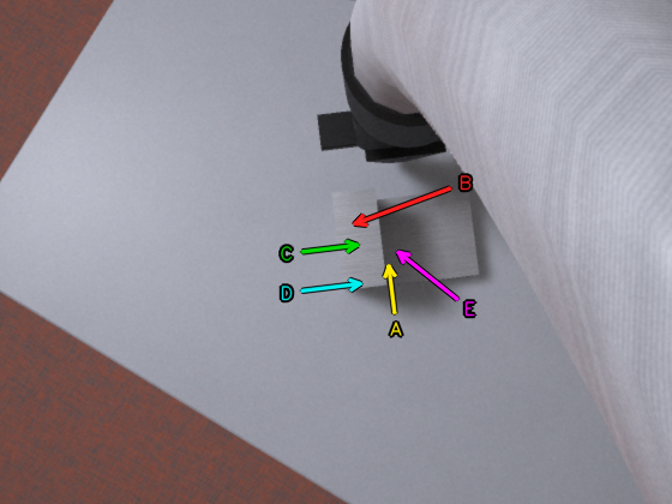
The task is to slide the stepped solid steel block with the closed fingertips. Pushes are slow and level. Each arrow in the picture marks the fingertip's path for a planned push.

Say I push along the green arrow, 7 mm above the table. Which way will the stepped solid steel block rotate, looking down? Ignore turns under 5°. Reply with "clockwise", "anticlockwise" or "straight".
straight
